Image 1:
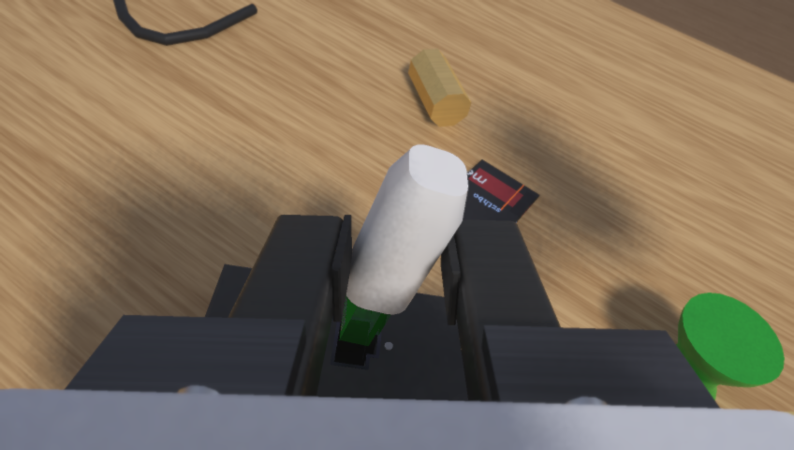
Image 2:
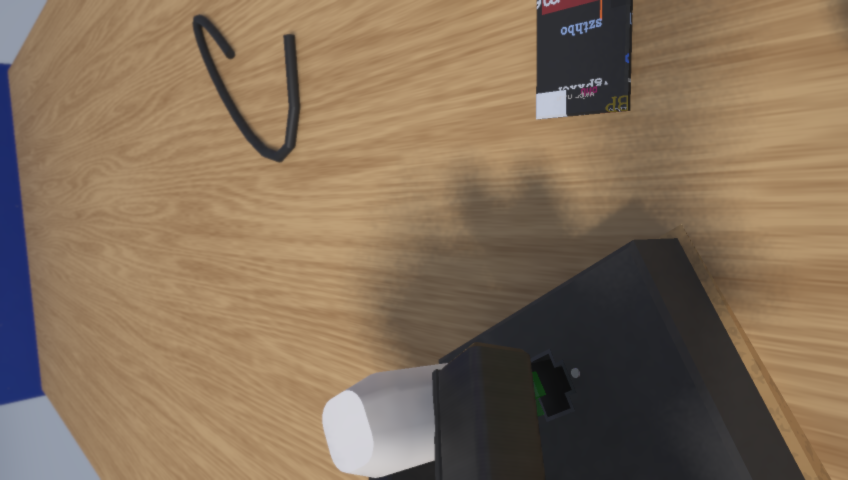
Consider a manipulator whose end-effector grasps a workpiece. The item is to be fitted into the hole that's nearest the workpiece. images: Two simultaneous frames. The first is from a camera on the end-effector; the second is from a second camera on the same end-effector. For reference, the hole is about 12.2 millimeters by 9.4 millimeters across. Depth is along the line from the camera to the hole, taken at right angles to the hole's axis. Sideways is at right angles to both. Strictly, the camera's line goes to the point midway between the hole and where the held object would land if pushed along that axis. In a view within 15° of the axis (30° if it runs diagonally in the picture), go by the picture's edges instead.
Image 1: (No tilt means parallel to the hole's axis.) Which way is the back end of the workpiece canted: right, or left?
It's canted right.

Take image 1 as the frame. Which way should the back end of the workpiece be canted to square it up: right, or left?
It should be canted left.

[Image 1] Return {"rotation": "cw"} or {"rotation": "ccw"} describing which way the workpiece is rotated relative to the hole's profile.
{"rotation": "ccw"}
